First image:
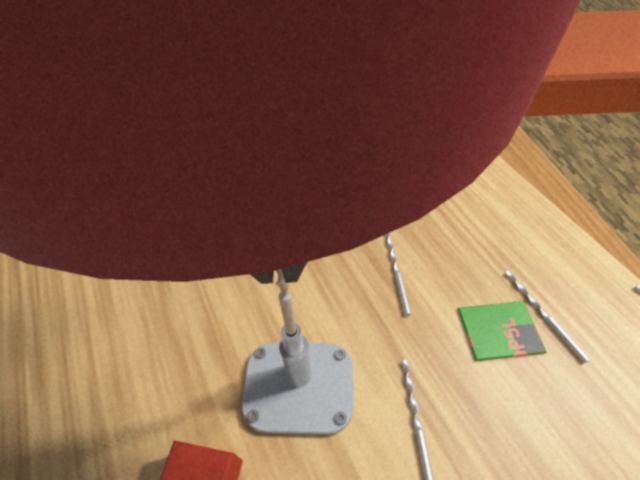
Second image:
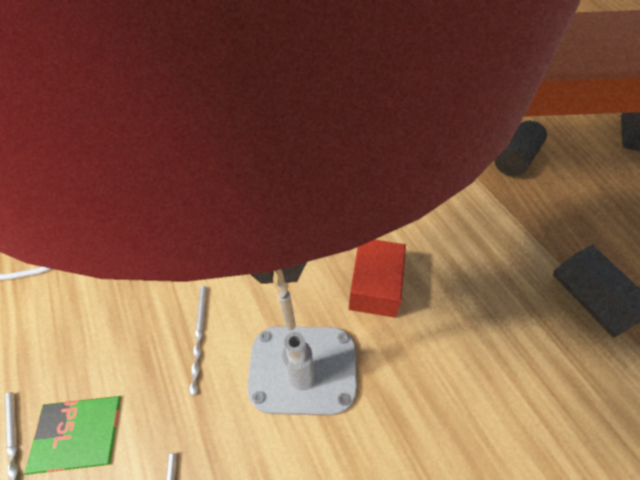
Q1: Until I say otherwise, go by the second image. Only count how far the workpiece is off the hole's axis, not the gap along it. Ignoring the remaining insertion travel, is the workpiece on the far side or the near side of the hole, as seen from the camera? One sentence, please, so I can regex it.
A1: It is on the far side.
